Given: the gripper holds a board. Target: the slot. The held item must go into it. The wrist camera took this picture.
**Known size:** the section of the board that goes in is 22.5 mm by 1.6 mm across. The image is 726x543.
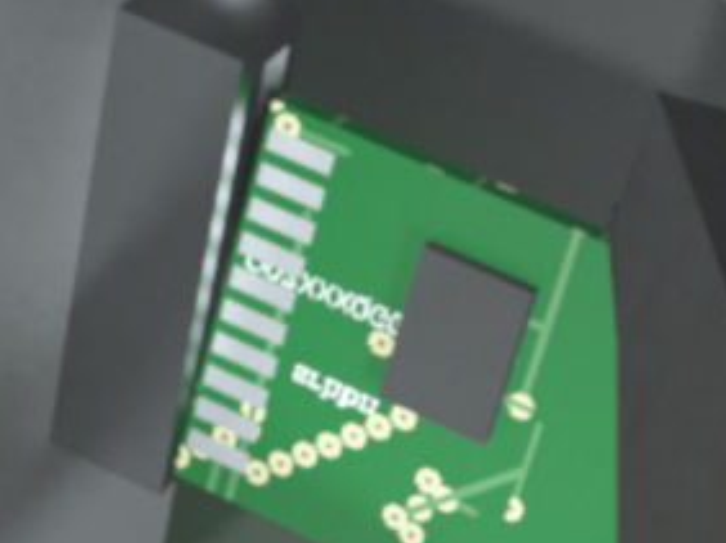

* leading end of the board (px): [227, 287]
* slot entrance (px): [230, 262]
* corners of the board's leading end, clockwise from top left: [271, 99], [285, 90], [186, 461], [172, 472]
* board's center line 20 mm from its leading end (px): [573, 444]
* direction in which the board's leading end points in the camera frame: [-0.90, -0.39, 0.22]

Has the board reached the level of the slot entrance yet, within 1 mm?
yes
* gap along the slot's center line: 0.1 mm
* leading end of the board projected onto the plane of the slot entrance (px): [224, 286]
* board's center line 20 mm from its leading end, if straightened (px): [573, 444]
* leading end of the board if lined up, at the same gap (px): [233, 263]

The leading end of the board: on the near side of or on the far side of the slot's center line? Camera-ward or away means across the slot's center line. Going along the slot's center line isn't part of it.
far side

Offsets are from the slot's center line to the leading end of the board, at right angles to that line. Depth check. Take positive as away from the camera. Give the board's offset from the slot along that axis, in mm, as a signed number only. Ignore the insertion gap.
+0.7

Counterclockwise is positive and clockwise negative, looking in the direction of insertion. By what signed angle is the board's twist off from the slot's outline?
-9°

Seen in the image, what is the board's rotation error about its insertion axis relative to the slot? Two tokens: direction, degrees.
clockwise 9

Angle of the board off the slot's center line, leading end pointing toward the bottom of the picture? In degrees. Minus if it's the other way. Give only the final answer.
0
